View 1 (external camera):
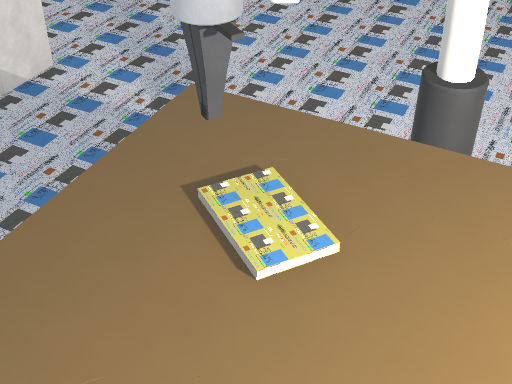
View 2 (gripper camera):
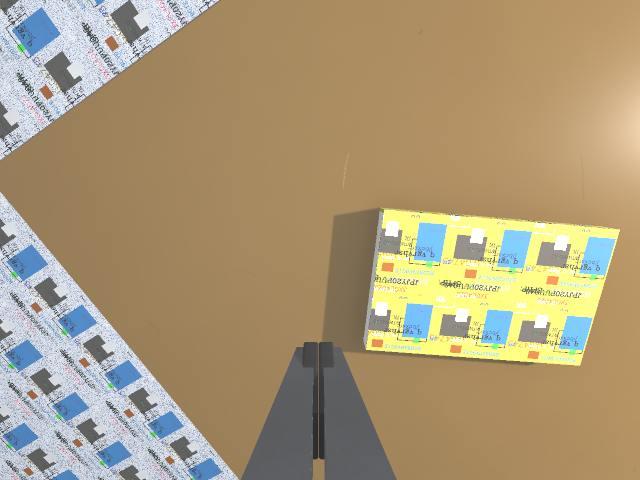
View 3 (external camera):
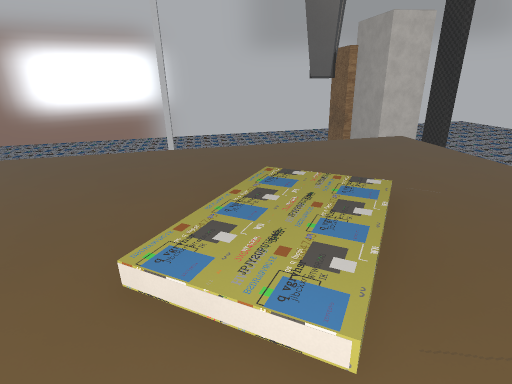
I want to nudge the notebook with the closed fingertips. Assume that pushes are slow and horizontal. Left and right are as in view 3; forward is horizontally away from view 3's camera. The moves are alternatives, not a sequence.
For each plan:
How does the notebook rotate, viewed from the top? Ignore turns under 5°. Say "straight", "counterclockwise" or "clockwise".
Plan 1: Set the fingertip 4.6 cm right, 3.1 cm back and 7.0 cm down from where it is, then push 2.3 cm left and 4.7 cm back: clockwise
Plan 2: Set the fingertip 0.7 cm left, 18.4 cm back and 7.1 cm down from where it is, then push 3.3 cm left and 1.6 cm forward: clockwise
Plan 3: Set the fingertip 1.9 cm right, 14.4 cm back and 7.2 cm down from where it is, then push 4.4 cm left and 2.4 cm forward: clockwise
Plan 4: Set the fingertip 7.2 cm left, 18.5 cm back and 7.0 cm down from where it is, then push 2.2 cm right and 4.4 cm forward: straight
